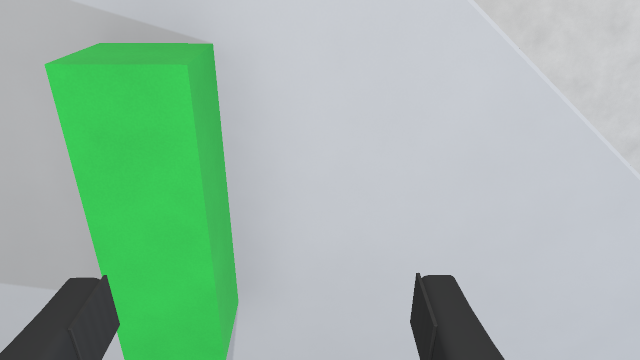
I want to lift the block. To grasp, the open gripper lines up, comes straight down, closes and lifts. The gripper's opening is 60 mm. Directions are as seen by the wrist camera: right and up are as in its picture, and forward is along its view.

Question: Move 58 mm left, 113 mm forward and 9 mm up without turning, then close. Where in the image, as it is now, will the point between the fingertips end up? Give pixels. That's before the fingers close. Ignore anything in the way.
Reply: (169, 212)

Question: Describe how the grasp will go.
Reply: It's held firmly, and lifts cleanly.

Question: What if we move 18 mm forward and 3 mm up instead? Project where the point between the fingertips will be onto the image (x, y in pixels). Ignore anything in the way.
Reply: (273, 267)

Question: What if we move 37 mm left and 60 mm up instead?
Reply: (80, 1)

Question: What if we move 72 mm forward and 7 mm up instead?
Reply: (289, 227)
